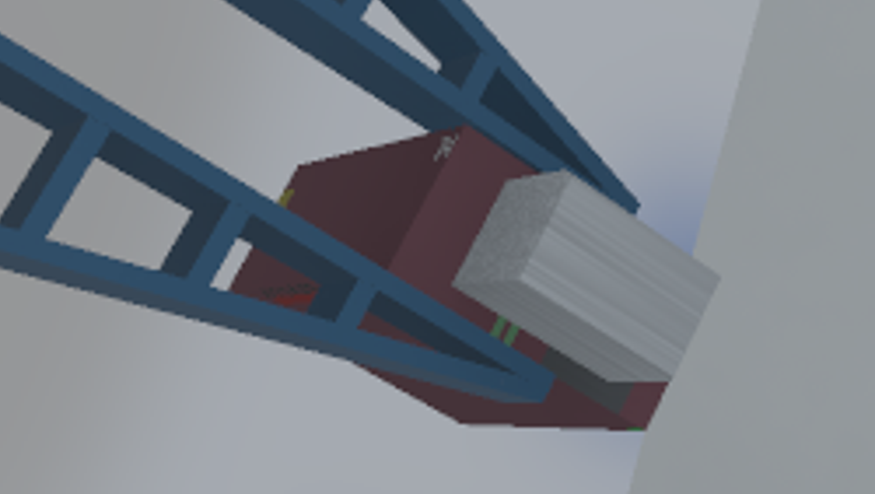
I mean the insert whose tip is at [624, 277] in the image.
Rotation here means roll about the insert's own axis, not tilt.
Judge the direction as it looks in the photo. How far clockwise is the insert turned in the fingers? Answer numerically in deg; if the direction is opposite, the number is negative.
0
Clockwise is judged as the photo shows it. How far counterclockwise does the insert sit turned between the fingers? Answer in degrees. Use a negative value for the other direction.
0
